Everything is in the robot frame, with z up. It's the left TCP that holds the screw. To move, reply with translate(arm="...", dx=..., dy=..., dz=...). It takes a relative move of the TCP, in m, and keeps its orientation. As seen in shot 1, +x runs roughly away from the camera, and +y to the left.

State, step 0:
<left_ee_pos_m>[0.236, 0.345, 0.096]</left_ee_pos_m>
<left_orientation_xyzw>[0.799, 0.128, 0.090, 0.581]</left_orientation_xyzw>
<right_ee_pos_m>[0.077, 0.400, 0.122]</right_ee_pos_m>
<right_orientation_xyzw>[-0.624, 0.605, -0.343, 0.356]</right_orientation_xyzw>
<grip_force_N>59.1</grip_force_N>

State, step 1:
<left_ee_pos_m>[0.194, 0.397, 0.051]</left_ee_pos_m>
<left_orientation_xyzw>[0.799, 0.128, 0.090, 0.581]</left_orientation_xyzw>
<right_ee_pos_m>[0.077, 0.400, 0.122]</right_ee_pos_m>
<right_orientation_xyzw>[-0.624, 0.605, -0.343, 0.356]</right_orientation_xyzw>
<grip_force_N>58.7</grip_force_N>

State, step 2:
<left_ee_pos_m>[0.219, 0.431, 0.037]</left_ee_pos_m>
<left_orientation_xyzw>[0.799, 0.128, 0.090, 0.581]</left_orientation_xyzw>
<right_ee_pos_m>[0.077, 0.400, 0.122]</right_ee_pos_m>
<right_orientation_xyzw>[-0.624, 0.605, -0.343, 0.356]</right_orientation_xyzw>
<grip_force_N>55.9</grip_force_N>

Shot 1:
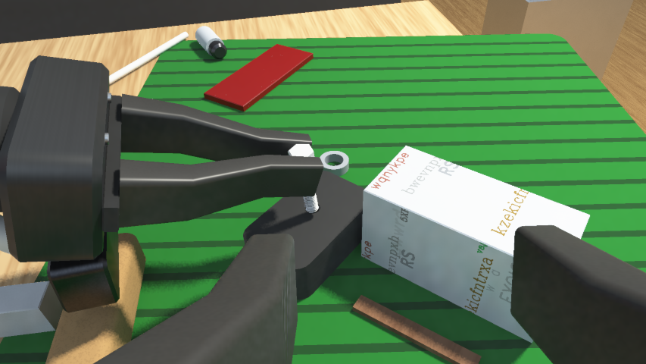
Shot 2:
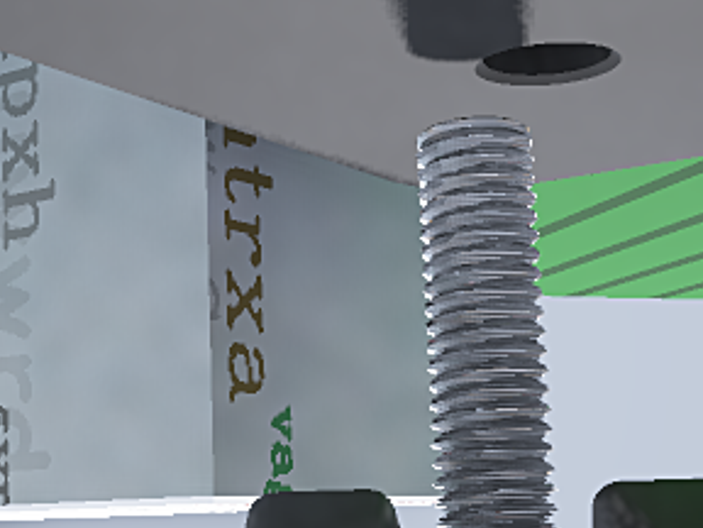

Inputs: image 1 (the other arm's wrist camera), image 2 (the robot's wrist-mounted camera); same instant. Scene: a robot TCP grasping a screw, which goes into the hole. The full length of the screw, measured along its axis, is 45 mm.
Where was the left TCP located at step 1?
[0.194, 0.397, 0.051]
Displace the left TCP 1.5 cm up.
translate(arm="left", dx=0.000, dy=0.000, dz=0.015)
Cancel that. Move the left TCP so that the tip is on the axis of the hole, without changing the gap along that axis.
translate(arm="left", dx=0.006, dy=0.000, dz=0.000)
